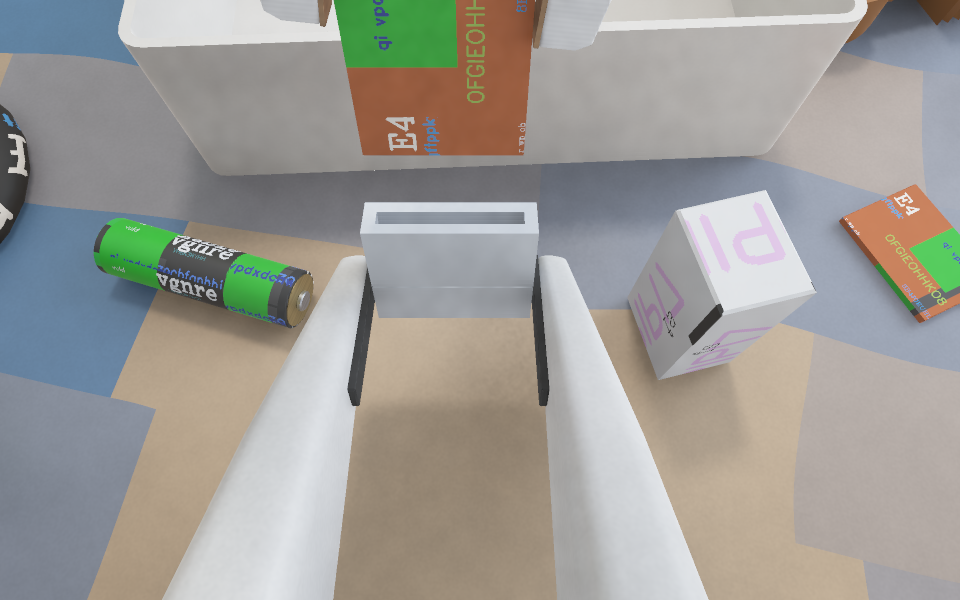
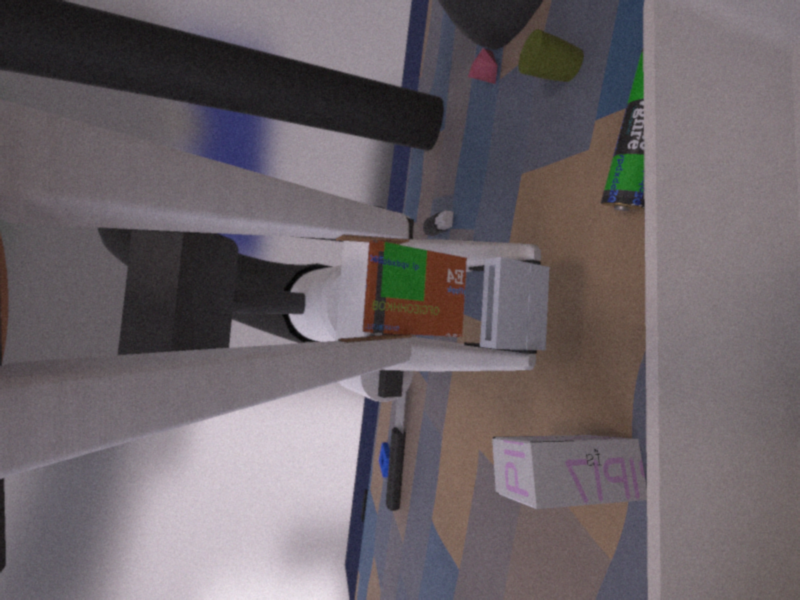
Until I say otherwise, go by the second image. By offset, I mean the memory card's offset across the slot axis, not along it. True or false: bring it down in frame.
True
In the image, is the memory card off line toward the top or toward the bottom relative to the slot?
Toward the top
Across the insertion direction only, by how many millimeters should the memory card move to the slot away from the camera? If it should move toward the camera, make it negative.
+1 mm
